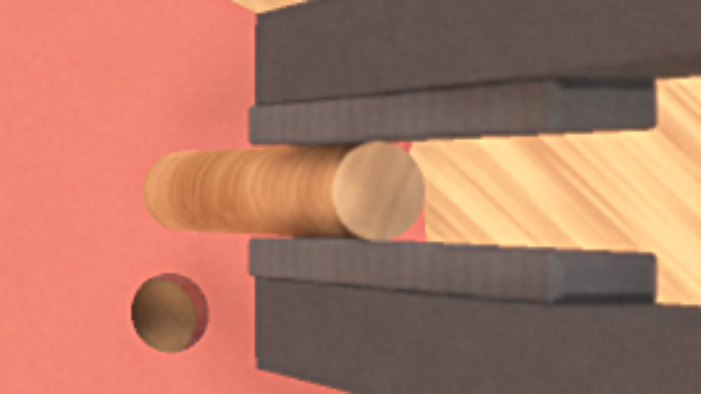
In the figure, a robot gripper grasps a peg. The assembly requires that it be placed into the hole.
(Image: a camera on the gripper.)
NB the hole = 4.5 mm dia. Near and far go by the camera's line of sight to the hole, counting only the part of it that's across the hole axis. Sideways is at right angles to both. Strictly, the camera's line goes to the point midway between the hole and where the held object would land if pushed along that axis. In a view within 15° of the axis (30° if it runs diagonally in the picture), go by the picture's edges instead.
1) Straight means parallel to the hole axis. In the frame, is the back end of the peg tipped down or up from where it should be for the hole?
down
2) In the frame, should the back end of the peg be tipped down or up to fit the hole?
up
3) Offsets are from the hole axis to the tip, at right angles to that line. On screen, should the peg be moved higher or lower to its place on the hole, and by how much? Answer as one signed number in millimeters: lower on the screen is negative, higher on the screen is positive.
-6 mm
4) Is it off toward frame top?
Yes
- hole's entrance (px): (170, 312)
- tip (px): (180, 191)
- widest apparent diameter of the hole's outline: 80 px
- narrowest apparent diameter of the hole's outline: 77 px
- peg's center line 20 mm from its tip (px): (298, 191)
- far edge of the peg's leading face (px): (215, 174)
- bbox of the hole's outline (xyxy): [130, 272, 209, 353]
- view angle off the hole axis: 16°
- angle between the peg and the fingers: 0°
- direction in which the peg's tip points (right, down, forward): [-0.31, 0.00, 0.95]
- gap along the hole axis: 12 mm
